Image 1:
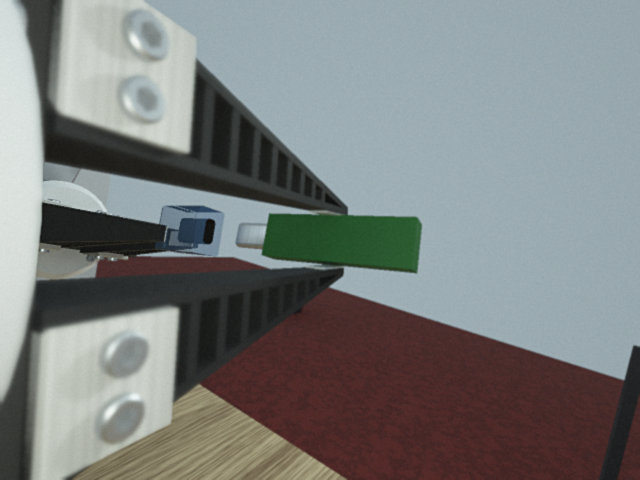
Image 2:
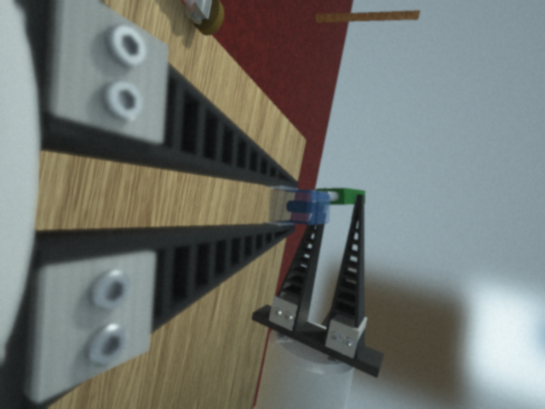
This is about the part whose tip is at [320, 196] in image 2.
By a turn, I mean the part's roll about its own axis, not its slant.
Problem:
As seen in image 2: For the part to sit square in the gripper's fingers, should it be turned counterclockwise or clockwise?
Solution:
Clockwise
